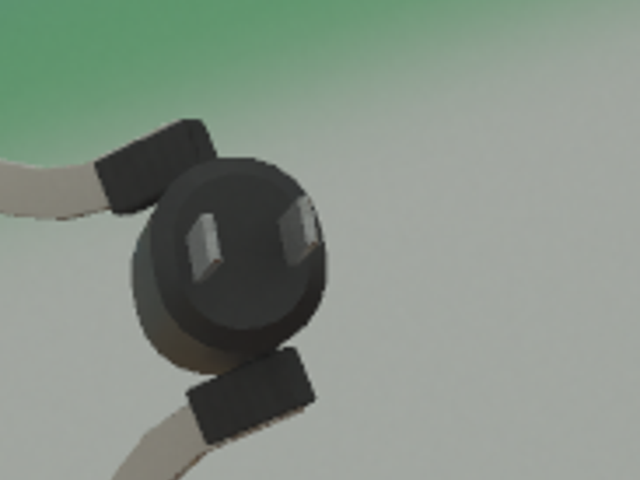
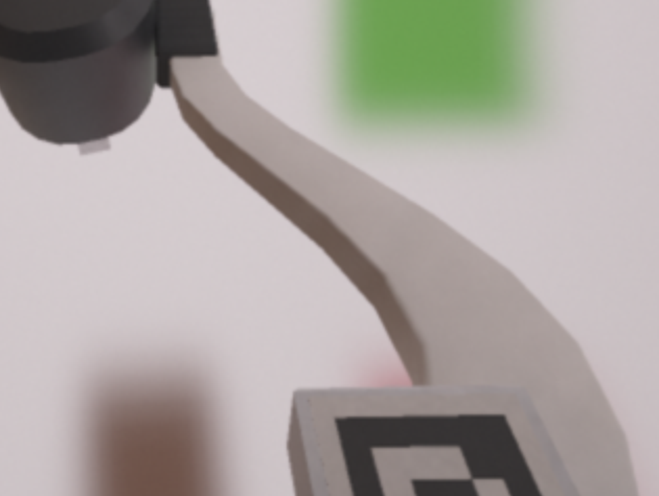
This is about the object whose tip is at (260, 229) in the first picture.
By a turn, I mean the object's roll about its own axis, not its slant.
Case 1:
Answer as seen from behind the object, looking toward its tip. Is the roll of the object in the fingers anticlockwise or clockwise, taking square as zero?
anticlockwise
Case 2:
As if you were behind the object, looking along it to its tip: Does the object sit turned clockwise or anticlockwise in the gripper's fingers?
anticlockwise
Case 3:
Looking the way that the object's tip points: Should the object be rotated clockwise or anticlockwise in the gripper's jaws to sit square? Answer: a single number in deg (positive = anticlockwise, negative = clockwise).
-11
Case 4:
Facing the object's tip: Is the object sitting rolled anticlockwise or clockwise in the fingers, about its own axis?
clockwise
